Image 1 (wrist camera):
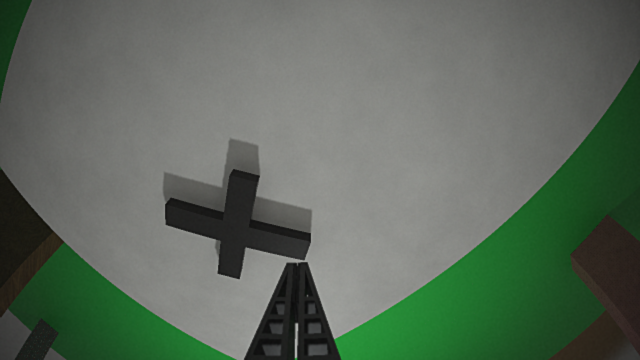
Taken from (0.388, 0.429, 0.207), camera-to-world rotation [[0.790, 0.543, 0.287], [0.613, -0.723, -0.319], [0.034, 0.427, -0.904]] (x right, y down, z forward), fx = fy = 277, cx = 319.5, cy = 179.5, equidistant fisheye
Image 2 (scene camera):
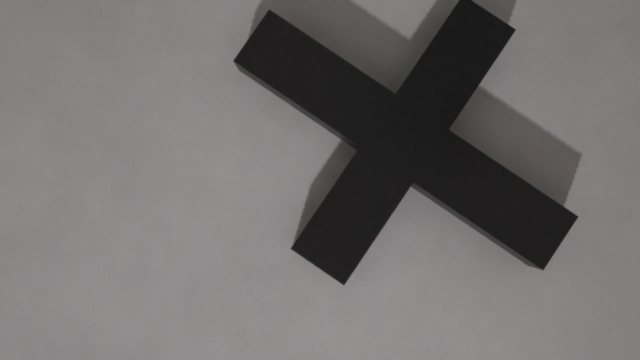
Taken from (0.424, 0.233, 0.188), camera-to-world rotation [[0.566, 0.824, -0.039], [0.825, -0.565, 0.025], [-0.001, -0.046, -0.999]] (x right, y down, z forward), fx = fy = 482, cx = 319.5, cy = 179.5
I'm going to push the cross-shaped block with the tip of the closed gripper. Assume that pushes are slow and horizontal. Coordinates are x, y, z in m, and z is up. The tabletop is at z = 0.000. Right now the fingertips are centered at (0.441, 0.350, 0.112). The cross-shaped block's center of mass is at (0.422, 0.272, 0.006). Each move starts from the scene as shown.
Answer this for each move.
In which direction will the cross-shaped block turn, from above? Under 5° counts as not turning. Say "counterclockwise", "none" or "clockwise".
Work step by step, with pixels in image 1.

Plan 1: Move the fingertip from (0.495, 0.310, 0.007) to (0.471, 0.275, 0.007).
Center of mass: (235, 230)
Path: (325, 242) to (282, 254)
Looking along the push, its line passes 0.040 m left of the center of mass.
Pushing on the left turns it clockwise.
Answer: clockwise

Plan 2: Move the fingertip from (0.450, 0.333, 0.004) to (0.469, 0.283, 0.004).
Center of mass: (235, 230)
Path: (300, 198) to (286, 246)
Looking along the push, its line passes 0.049 m left of the center of mass.
Pushing on the left turns it clockwise.
Answer: clockwise

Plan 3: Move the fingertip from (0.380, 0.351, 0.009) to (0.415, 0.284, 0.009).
Center of mass: (235, 230)
Path: (239, 136) to (235, 218)
The line of the push goes through the center of mass.
That leaves almost no lever to turn it.
Answer: none

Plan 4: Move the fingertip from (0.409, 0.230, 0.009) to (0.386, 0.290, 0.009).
Center of mass: (235, 230)
Path: (205, 251) to (210, 196)
Looking along the push, its line passes 0.026 m left of the center of mass.
Pushing on the left turns it clockwise.
Answer: clockwise

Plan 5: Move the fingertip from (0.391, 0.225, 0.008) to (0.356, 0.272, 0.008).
Center of mass: (235, 230)
Path: (188, 244) to (173, 192)
Looking along the push, its line passes 0.053 m left of the center of mass.
Pushing on the left turns it clockwise.
Answer: clockwise
